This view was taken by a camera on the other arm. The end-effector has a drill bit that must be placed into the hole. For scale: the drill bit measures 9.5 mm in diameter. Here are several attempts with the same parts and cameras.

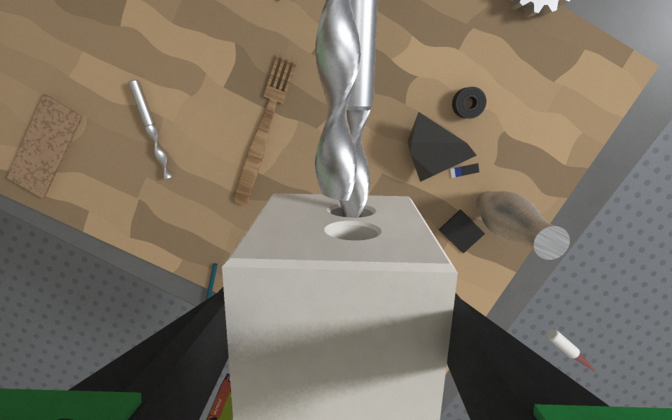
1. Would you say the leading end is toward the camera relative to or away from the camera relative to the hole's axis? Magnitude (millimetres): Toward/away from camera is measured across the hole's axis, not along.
toward, 0.4 mm

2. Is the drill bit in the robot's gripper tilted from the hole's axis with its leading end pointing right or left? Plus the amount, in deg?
0 degrees

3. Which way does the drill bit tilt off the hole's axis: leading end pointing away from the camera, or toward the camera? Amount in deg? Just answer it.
0 degrees
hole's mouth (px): (352, 229)
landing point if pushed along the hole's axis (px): (334, 230)

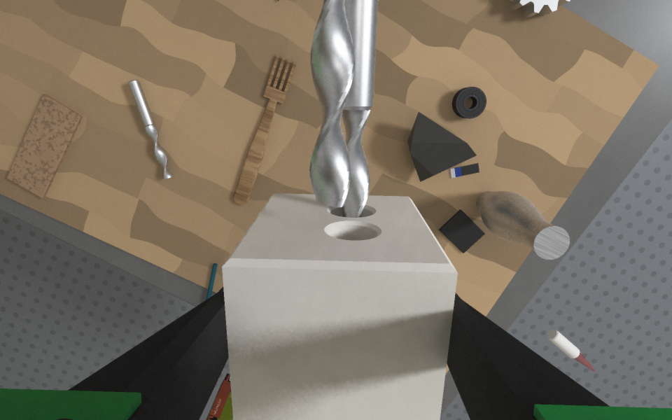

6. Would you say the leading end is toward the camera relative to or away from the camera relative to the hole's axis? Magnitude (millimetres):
away, 0.7 mm

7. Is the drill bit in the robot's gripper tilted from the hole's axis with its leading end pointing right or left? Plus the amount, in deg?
0 degrees

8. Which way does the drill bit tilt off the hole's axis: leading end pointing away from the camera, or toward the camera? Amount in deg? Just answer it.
0 degrees
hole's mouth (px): (352, 229)
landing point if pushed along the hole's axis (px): (329, 228)

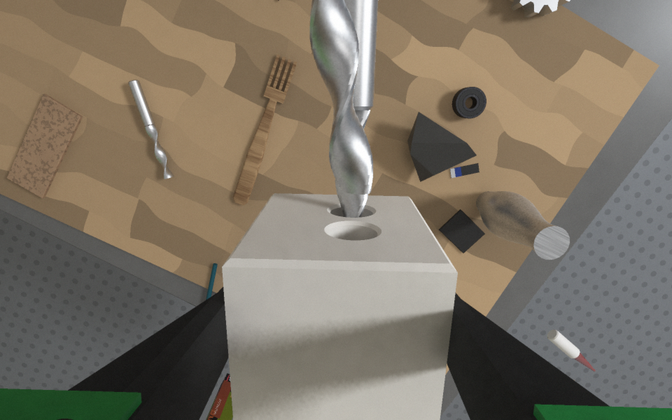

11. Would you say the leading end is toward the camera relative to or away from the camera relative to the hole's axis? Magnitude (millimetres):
toward, 1.8 mm

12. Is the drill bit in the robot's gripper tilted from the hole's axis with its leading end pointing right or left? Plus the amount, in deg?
right, 10 degrees

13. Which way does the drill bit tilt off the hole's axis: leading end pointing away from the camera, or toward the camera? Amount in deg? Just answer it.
away, 4 degrees
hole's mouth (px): (352, 229)
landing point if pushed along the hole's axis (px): (353, 232)

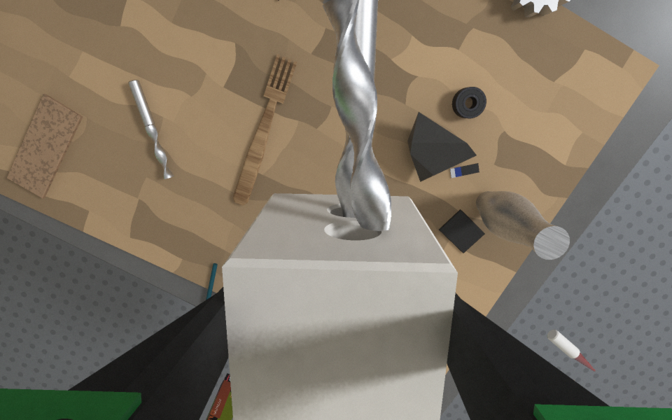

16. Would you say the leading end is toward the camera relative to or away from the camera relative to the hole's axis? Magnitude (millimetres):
away, 0.5 mm

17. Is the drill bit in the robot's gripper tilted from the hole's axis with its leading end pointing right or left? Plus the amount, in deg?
right, 11 degrees

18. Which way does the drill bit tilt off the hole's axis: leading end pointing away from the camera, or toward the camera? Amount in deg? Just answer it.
toward, 1 degree
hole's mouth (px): (352, 229)
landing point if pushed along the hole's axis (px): (374, 230)

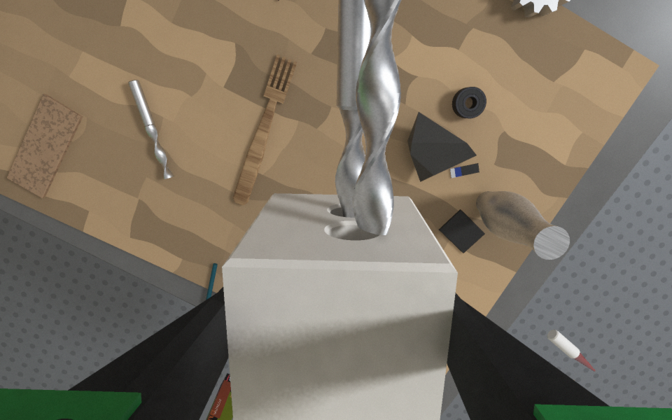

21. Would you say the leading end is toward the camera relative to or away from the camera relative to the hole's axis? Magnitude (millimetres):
toward, 1.2 mm

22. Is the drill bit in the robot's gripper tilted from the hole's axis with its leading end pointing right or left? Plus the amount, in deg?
0 degrees

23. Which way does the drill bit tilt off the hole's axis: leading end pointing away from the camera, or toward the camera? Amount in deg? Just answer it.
0 degrees
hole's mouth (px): (352, 229)
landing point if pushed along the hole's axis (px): (371, 232)

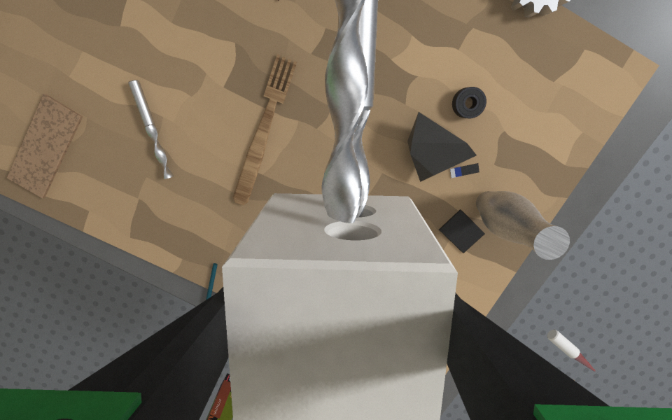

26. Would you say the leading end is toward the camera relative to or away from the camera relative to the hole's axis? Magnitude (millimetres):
away, 1.7 mm

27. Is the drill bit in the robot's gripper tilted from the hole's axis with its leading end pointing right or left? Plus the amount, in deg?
left, 1 degree

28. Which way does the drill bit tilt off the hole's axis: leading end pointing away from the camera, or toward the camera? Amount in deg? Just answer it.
0 degrees
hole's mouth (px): (352, 229)
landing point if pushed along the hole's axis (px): (340, 227)
